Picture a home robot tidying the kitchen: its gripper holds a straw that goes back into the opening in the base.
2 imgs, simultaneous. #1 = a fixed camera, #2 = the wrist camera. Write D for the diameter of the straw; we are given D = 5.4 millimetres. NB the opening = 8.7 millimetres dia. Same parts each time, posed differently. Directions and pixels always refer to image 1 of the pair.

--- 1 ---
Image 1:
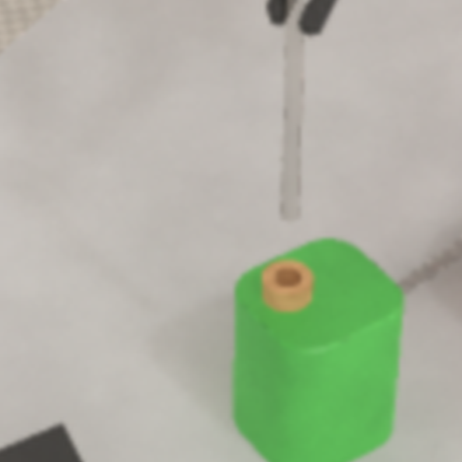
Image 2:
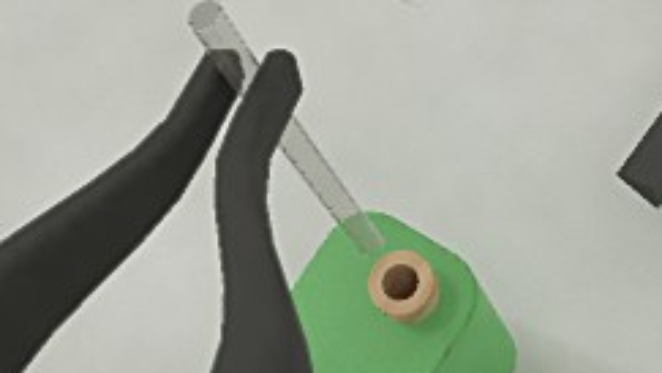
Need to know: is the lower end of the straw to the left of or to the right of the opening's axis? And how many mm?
0 mm

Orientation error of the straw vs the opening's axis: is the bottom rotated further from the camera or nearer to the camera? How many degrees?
0°

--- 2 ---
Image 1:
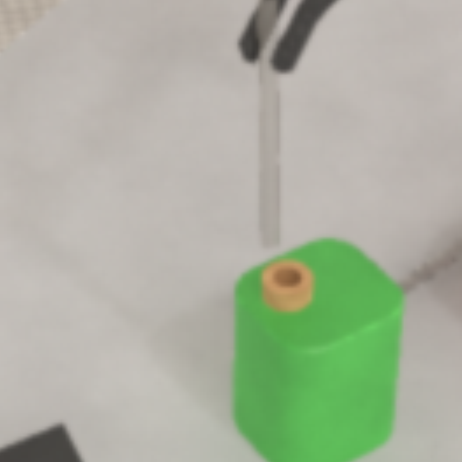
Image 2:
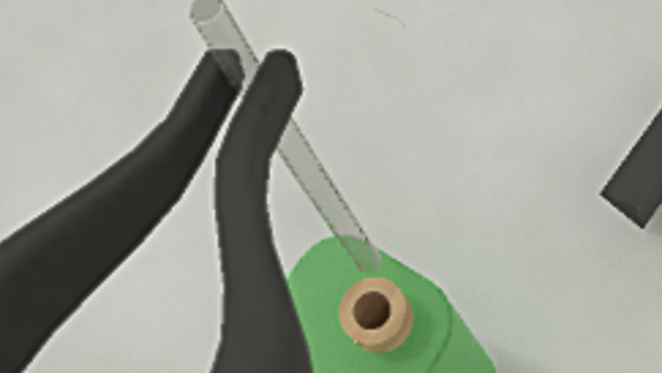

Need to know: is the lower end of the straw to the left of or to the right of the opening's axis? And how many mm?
5 mm left

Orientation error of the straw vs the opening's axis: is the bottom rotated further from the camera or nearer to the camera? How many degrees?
3° further

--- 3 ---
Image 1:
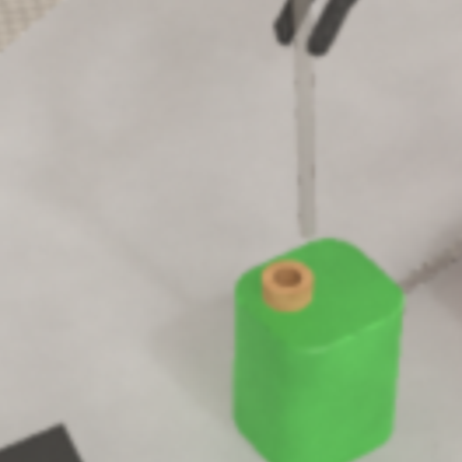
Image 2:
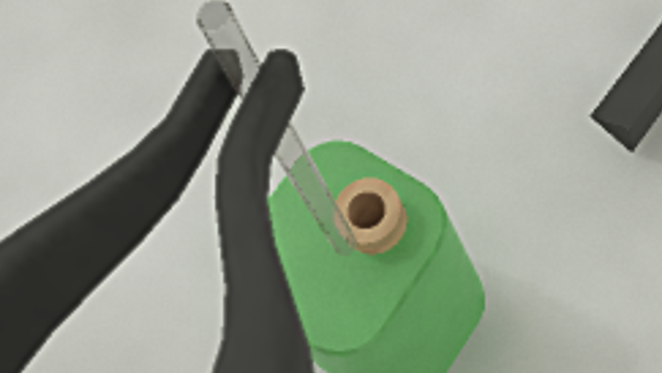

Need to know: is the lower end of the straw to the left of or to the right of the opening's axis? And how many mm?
5 mm right

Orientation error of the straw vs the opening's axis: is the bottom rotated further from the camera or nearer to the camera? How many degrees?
1° nearer
